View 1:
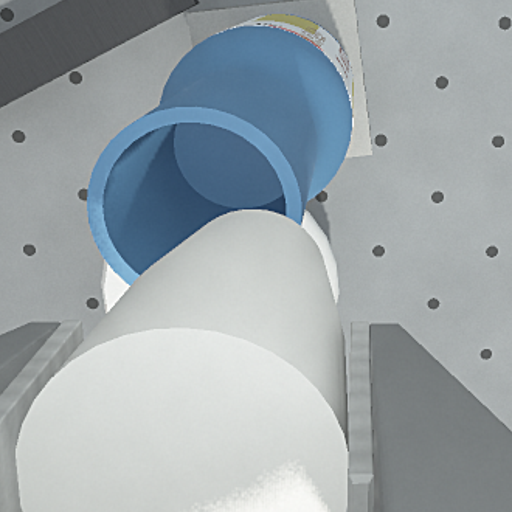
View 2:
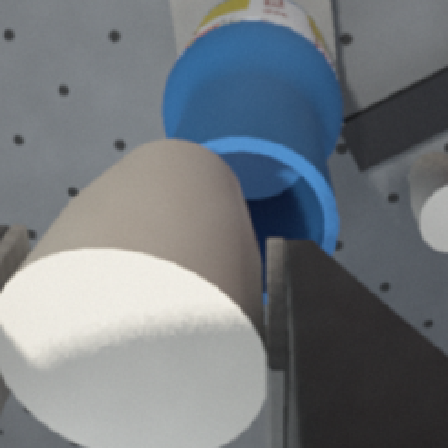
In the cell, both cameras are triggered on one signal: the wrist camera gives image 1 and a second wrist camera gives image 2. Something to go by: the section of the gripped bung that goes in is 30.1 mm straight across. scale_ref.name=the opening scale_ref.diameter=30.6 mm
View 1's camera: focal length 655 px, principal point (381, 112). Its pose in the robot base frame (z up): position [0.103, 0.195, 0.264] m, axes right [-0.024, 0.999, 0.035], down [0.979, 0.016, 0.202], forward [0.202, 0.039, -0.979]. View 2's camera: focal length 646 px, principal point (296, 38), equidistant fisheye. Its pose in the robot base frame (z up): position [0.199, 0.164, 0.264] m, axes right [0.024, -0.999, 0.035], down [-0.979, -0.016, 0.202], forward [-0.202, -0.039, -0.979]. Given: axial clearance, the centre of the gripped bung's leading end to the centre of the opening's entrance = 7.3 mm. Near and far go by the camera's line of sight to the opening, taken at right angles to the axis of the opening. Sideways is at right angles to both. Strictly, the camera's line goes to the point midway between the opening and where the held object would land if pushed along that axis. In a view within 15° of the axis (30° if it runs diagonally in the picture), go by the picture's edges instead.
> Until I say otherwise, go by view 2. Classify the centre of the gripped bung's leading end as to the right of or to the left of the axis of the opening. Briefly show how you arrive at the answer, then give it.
Leading end at (175, 202), opening at (241, 227)
Gap along the axis ≈ 7.3 mm
Pushed straight in, it lands at (180, 184)
Its miss has a component of 67.7 px left
Scale that way ≈ 5.52 px/mm
Offset = 67.7 / 5.52 = 12.3 mm
Answer: Left

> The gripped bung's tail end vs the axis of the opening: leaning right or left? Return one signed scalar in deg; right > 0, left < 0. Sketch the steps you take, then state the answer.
Leading end at (175, 202)
30 mm back along its center line: (144, 303)
If it were straight, that would be at (144, 303)
The difference has a component of 0.0 px left
At about 7.81 px/mm, that's 0.0 / 7.81 = 0.0 mm
Its tail end leans asin(0.0 / 30) = 0° that way
Answer: 0

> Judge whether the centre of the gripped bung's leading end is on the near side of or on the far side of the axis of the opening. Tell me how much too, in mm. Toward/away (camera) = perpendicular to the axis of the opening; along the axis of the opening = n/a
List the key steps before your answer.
View 2: leading end at (175, 202), opening at (241, 227)
View 1: leading end at (254, 277), opening at (195, 211)
Let g be the gap along the axis, d the offset away from view 2's camera, and s the offset to the right in view 2
s ≈ -12.3 mm
In view 2 it looks -3.1 mm out along the axis: 0.48 g + 0.87 d + 0.09 s = -3.1
In view 1 it looks 3.8 mm out along the axis: 0.41 g - 0.84 d + 0.36 s = 3.8
Solving: g = 7.2 mm, d = -6.3 mm
Answer: Near side, 6.3 mm
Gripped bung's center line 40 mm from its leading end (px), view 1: (192, 456)
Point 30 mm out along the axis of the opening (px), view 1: (136, 296)
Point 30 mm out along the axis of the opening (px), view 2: (233, 325)
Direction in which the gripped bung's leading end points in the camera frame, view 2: [-0.03, -0.20, 0.98]
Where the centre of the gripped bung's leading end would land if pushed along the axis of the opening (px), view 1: (260, 258)

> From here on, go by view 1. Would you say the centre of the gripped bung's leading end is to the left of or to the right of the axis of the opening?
Right

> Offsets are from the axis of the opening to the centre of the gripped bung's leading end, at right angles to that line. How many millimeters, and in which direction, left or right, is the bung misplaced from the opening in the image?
13.4 mm, right
